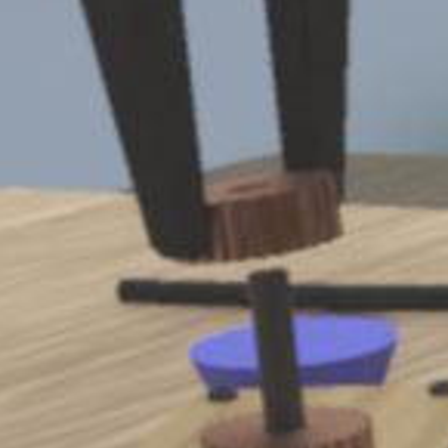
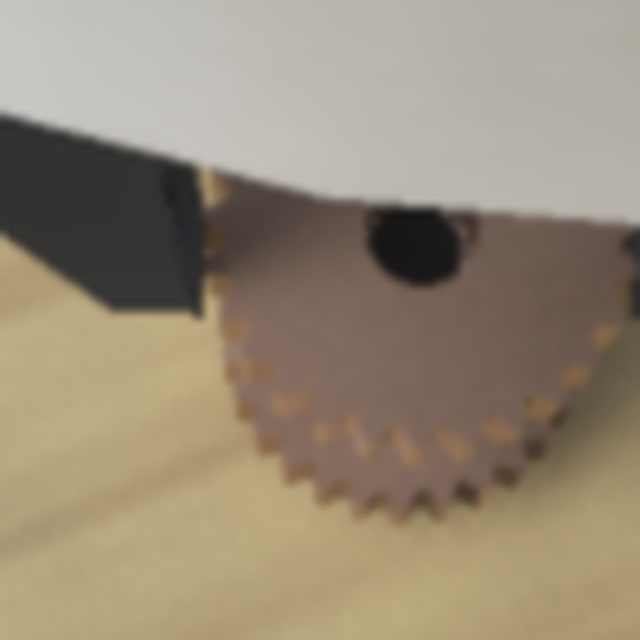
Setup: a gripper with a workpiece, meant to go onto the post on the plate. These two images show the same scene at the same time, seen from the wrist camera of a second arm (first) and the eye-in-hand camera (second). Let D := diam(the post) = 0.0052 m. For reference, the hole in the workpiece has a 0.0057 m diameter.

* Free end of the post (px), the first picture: (267, 272)
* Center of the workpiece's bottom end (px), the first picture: (257, 246)
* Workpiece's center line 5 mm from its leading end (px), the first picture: (251, 206)
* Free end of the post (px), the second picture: (414, 249)
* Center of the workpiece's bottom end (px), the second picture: (415, 256)
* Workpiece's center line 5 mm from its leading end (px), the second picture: (420, 239)
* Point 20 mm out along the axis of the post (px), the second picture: (426, 151)
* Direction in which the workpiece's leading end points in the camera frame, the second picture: [-0.01, 0.09, 1.00]
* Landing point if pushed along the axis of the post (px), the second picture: (413, 270)
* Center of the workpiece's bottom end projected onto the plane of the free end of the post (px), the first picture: (260, 271)
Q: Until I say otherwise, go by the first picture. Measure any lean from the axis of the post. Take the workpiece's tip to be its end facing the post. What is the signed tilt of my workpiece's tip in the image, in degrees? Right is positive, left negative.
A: 3°
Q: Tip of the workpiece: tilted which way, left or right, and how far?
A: 3° to the right
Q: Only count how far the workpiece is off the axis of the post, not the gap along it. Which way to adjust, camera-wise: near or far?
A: Near.
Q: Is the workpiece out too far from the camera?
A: Yes
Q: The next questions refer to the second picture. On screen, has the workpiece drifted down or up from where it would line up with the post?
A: Down
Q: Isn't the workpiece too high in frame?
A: No
